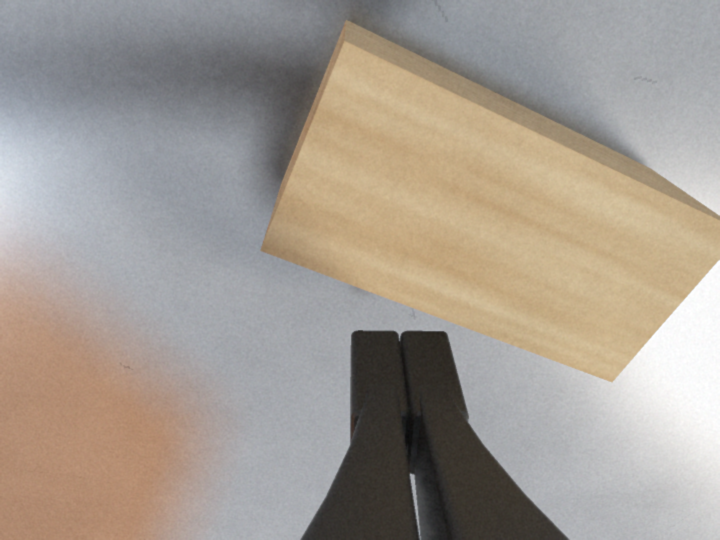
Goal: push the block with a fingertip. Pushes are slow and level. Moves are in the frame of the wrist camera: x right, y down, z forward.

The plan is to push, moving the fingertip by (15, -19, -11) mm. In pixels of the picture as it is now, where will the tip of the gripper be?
(486, 258)

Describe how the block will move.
It slides, and turns counterclockwise by about 25° (seen from above).

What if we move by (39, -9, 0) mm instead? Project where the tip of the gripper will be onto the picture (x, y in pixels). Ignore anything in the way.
(596, 310)

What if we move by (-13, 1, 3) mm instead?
(331, 359)

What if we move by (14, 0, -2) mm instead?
(472, 361)
